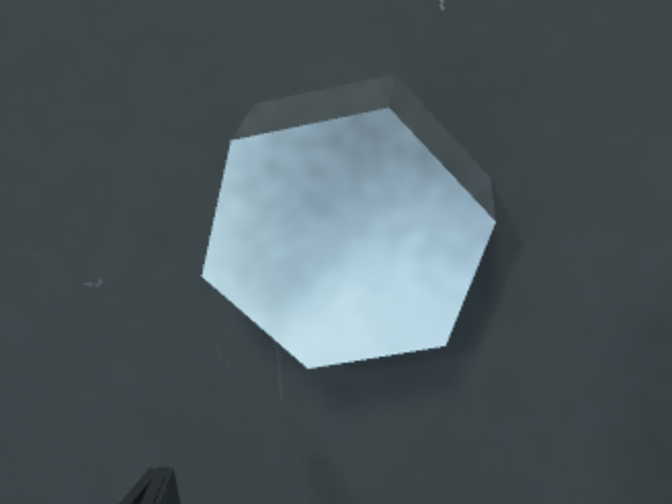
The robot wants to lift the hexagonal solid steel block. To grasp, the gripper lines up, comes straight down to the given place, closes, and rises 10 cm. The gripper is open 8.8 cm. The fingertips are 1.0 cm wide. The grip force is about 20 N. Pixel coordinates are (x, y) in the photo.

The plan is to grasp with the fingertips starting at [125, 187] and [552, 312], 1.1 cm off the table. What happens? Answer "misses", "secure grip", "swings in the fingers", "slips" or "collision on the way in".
secure grip
